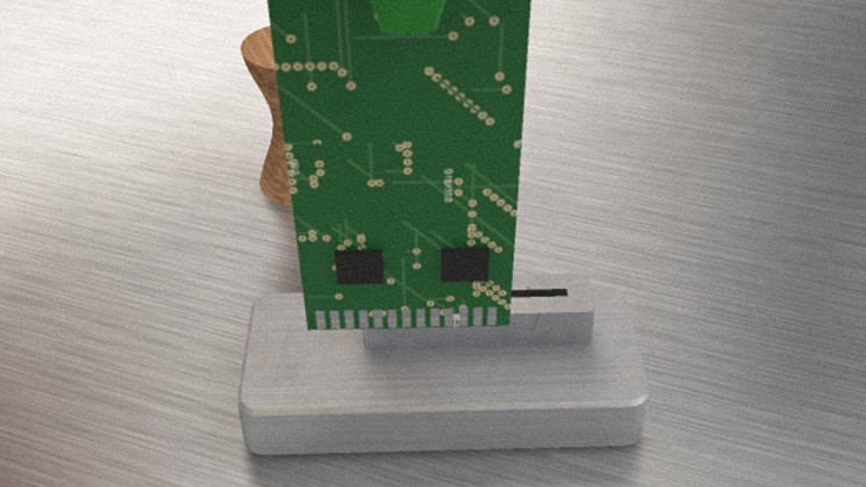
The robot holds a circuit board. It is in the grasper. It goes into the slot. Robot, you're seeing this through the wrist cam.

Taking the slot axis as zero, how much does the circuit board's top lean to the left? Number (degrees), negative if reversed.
-0.4
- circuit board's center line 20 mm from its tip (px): (405, 218)
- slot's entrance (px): (477, 294)
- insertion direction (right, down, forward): [0.01, 0.76, 0.65]
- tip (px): (408, 324)
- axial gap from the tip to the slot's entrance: 0.0093 m
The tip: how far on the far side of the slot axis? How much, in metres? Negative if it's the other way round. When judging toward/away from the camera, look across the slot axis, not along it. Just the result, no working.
-0.0178
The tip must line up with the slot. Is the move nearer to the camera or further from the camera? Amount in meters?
0.0178 m further
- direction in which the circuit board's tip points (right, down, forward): [0.01, 0.70, 0.71]
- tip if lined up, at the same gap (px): (478, 248)
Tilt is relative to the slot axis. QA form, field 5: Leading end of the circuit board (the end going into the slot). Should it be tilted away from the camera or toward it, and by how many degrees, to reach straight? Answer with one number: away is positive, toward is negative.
-5.2°
